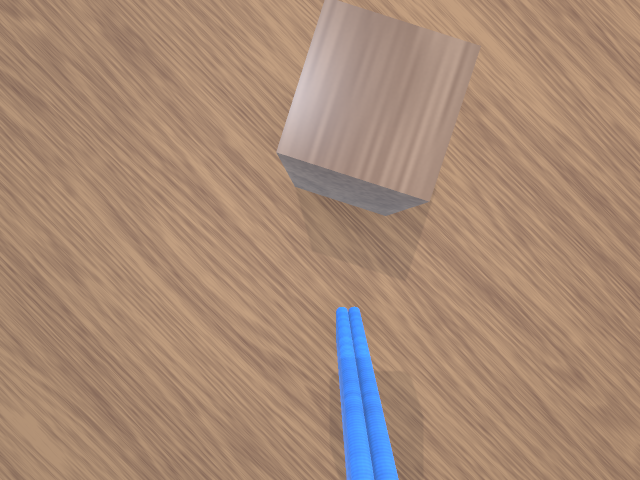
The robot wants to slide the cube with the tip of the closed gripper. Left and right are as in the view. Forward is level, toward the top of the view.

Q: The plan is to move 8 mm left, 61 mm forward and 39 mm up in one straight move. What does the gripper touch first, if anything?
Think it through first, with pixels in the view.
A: Path of the gripper's tip: [347, 322] to [332, 133]
Height above the table: 4 mm to 43 mm
After 52 mm, a finger hits the cube at [350, 180].
Answer: The cube

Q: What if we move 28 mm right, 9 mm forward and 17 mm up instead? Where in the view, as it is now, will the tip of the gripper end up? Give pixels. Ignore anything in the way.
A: [434, 315]

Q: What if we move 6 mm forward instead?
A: [347, 309]

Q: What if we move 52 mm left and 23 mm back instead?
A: [223, 376]

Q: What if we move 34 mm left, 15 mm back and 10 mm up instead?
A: [259, 370]
